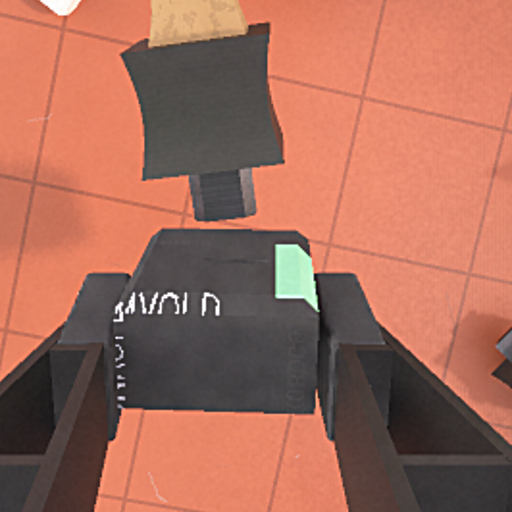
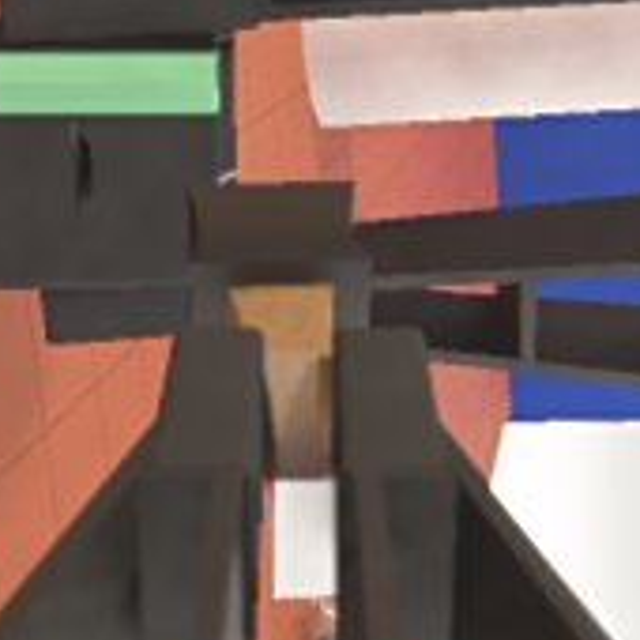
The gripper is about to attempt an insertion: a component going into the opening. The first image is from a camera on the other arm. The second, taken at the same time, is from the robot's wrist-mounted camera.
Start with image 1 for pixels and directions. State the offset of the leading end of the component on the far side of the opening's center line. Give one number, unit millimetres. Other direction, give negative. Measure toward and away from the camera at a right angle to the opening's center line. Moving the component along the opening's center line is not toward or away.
-18.7
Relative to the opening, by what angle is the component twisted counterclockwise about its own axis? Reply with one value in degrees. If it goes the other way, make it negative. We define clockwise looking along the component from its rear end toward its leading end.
0.0
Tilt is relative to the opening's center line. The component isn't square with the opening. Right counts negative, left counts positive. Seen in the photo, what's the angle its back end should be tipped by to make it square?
-7.8°
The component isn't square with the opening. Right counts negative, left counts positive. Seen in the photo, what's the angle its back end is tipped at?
7.8°
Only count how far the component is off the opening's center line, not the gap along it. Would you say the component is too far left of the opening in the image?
Yes
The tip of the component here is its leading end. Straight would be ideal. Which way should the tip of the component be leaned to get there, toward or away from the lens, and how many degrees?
Toward the lens, 2.1°
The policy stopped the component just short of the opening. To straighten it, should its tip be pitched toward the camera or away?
Its tip should be pitched toward the camera.
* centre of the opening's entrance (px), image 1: [235, 261]
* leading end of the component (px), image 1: [225, 218]
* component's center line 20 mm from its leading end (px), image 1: [201, 47]
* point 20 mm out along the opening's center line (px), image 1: [236, 122]
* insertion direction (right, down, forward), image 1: [0.00, 0.95, 0.32]
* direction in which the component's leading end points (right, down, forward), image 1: [0.13, 0.93, 0.35]
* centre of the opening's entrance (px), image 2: [82, 168]
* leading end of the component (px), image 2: [265, 212]
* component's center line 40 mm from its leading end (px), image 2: [297, 476]
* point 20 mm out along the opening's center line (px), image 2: [65, 247]
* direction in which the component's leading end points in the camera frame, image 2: [-0.08, -0.58, 0.81]
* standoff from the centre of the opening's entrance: 11.3 mm
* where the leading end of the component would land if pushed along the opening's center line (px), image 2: [263, 169]
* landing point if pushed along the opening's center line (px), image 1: [225, 307]
